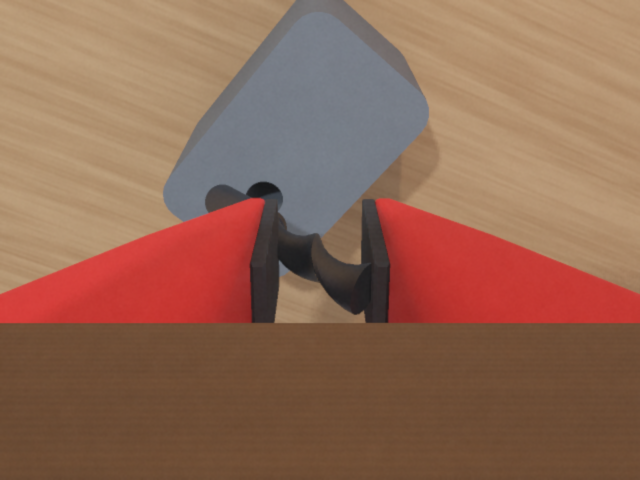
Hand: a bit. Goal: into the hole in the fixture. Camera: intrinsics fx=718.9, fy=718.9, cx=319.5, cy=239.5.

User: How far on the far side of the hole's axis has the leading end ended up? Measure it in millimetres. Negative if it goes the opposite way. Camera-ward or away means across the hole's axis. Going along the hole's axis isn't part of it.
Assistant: 0.0
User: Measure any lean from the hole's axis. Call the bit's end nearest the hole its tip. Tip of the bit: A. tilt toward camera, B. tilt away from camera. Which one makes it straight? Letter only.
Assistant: A
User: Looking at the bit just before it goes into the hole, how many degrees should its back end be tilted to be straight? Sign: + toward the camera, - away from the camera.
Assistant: -17.7°
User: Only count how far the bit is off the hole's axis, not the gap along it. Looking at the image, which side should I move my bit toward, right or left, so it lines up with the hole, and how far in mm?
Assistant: Right, 9.8 mm
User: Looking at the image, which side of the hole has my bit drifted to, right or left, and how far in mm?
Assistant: Left, 9.8 mm
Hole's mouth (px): [264, 199]
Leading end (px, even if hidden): [220, 200]
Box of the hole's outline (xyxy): [245, 181, 283, 216]
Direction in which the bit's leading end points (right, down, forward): [-0.41, -0.23, 0.88]
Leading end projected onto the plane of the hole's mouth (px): [224, 188]
